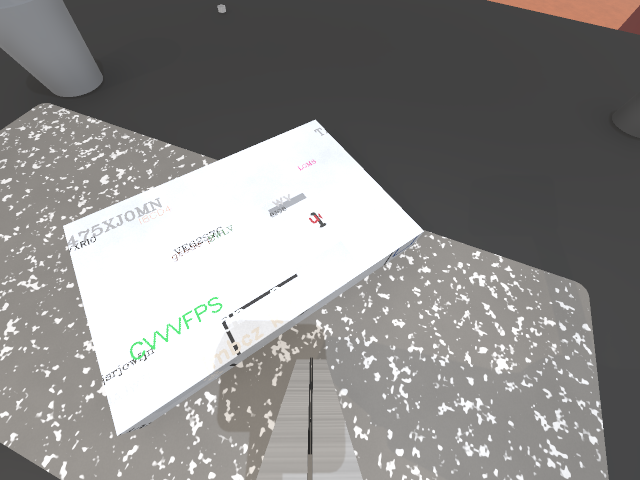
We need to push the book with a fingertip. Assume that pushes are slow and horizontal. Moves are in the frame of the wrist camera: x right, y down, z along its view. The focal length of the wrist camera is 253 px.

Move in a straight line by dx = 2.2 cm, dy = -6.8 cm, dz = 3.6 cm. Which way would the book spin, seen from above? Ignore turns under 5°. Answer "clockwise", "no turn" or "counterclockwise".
counterclockwise
